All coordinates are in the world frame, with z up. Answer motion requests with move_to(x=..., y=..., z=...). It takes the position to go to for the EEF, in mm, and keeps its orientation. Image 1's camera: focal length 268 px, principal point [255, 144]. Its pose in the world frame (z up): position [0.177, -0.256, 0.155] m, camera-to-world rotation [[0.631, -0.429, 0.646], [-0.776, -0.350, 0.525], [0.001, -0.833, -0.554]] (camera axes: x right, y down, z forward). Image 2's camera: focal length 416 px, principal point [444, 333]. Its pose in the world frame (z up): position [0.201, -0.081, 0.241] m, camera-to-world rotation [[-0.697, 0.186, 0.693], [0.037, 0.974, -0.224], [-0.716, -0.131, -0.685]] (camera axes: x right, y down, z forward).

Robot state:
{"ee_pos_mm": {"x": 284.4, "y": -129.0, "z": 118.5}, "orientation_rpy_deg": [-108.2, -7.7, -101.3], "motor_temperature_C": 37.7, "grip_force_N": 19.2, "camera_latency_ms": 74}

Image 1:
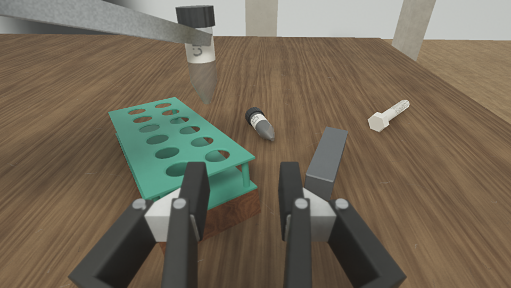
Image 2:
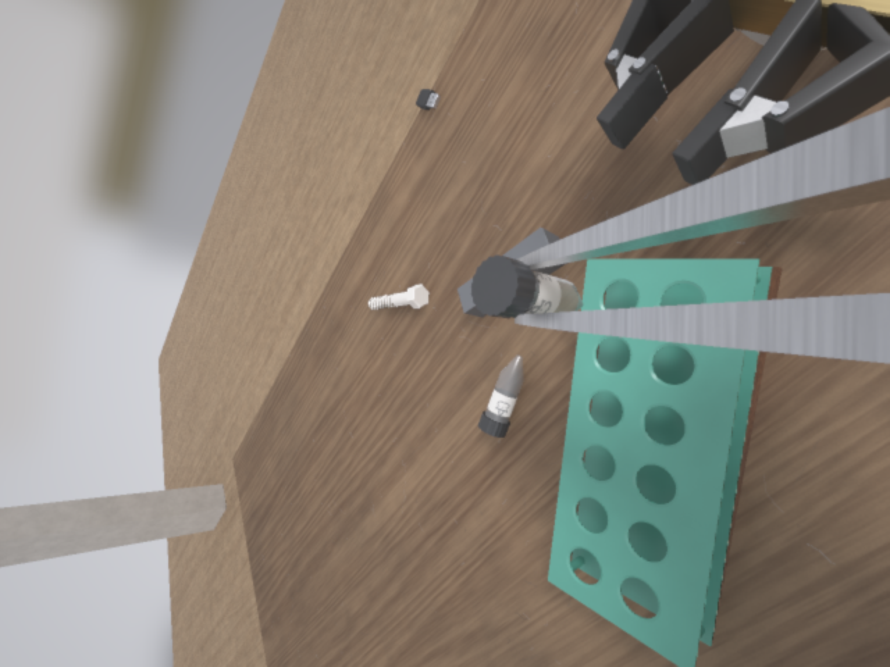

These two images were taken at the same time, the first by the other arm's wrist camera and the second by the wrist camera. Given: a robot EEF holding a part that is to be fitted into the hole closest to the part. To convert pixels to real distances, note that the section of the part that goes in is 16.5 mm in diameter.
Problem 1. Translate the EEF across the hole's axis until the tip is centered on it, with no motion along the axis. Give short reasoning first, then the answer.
Now at {"x": 284.4, "y": -129.0, "z": 118.5}
Move by {"x": -1.7, "y": -4.5, "z": 0.6}
x: 284.4 - 1.7 = 282.7
y: -129.0 - 4.5 = -133.5
z: 118.5 + 0.6 = 119.1
Answer: move_to(x=282.7, y=-133.5, z=119.1)
